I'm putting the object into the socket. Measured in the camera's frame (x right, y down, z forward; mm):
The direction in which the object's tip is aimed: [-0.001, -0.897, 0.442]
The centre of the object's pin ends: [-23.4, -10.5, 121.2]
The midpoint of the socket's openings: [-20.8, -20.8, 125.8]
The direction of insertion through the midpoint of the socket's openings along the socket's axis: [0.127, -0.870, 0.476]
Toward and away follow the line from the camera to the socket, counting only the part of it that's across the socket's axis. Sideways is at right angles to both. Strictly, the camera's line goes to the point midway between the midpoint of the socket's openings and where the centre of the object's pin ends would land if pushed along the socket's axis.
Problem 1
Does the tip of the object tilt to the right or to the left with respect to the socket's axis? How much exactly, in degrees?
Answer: 8° left

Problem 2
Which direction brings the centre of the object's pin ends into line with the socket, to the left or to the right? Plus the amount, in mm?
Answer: 0.9 mm right

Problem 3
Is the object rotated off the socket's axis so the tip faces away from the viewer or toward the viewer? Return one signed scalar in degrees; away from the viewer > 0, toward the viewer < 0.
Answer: 0

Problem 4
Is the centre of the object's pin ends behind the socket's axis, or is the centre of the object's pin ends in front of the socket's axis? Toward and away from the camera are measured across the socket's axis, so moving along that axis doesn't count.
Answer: behind
